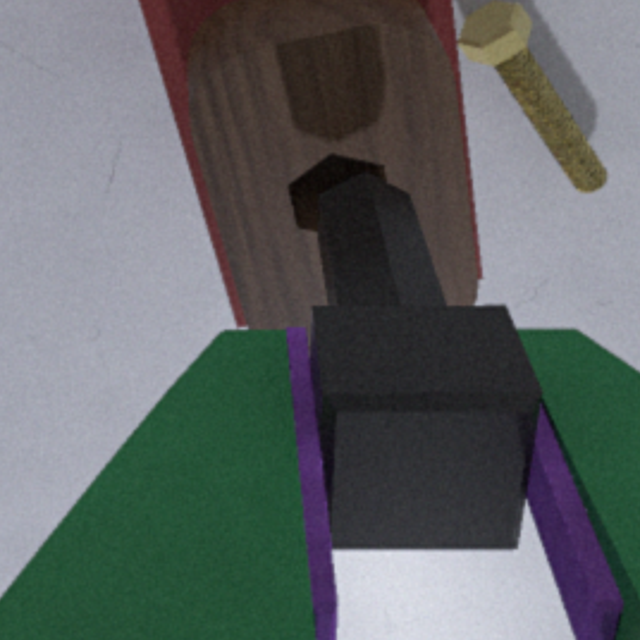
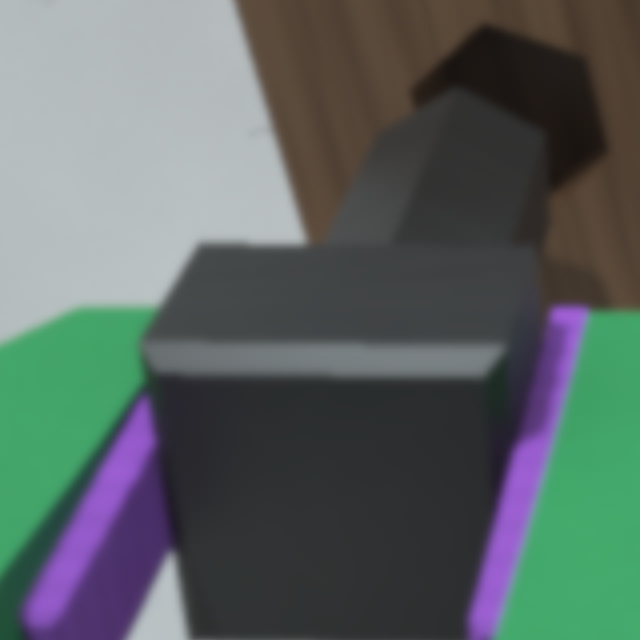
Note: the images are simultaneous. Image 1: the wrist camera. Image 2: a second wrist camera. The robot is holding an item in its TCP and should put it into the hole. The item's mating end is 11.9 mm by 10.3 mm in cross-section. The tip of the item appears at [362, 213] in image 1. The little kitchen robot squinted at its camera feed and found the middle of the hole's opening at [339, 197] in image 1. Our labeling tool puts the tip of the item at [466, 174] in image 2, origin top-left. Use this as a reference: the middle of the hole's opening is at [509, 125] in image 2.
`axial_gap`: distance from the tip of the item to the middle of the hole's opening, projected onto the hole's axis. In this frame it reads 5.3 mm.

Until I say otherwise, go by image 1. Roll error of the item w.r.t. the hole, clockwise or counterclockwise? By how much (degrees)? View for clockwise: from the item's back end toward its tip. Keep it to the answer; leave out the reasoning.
clockwise, 12°
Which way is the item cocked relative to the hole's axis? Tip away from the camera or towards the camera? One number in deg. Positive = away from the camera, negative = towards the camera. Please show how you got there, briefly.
If it were straight, the item would be seen about 41° from end-on
It's seen about 33° from end-on
Its back end leans 41 - 33 = 8° towards the camera, so its tip points away from the camera
So: 8
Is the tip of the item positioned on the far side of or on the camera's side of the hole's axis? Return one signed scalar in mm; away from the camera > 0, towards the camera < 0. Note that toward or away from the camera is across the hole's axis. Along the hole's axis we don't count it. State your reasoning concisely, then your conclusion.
Image 1: tip at [362, 213], hole at [339, 197]
Image 2: tip at [466, 174], hole at [509, 125]
Let g be the gap along the axis, d the offset away from image 1's camera, and s the offset to the right in image 1
s ≈ 2.1 mm
In image 1 it looks 2.4 mm out along the axis: 0.64 g + 0.77 d - 0.01 s = 2.4
In image 2 it looks 4.0 mm out along the axis: 0.34 g - 0.58 d + 0.75 s = 4.0
Solving: g = 5.2 mm, d = -1.2 mm
So: -1.2
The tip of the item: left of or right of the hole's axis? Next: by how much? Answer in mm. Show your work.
Tip at [362, 213], hole at [339, 197]
Gap along the axis ≈ 5.3 mm
Pushed straight in, it lands at [354, 185]
Its miss has a component of 17.3 px right
Scale that way ≈ 8.28 px/mm
Offset = 17.3 / 8.28 = 2.1 mm
So: right, 2.1 mm
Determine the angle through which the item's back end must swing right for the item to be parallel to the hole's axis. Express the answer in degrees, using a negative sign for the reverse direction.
1
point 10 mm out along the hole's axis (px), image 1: [354, 252]
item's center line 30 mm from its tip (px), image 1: [407, 401]
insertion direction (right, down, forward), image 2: [0.11, -0.39, 0.92]
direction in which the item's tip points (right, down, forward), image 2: [0.05, -0.49, 0.87]
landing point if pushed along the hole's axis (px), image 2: [484, 150]
